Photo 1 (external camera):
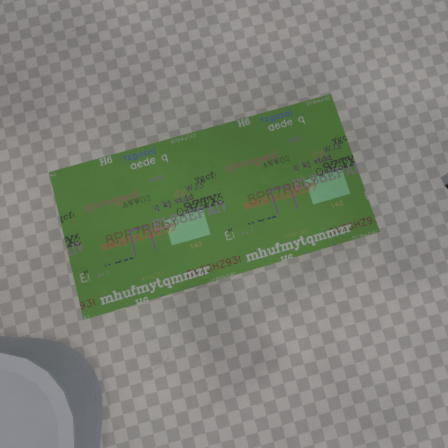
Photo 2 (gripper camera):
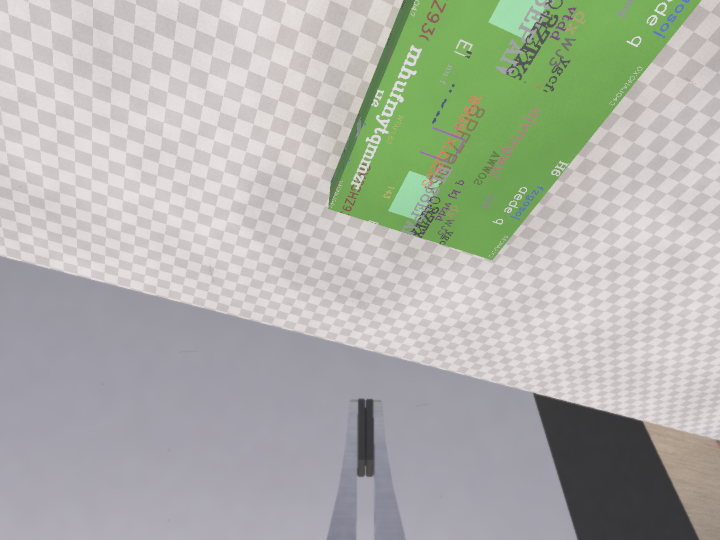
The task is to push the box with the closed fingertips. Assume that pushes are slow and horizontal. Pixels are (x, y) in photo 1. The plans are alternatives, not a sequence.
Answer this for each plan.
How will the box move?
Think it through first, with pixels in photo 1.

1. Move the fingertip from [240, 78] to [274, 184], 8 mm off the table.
Center of mass: [213, 205]
Looking along the push, its line passes 44 mm left of the center of mass.
Pushing on the left turns it clockwise.
Answer: It slides, and turns clockwise by about 20° (seen from above).

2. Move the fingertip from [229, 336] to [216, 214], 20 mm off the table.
Center of mass: [213, 205]
Looking along the push, its line passes 2 mm right of the center of mass.
That leaves almost no lever to turn it.
Answer: It slides along with almost no turn.

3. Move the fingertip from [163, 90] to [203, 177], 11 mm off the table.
Center of mass: [213, 205]
Looking along the push, its line passes 2 mm left of the center of mass.
That leaves almost no lever to turn it.
Answer: It slides along with almost no turn.

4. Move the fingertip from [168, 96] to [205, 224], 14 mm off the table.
Center of mass: [213, 205]
Looking along the push, its line passes 9 mm right of the center of mass.
Pushing on the right turns it counterclockwise.
Answer: It slides, and turns counterclockwise by about 20° (seen from above).

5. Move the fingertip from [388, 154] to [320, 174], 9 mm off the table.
Center of mass: [213, 205]
The line of the push goes through the center of mass.
That leaves almost no lever to turn it.
Answer: It slides along with almost no turn.
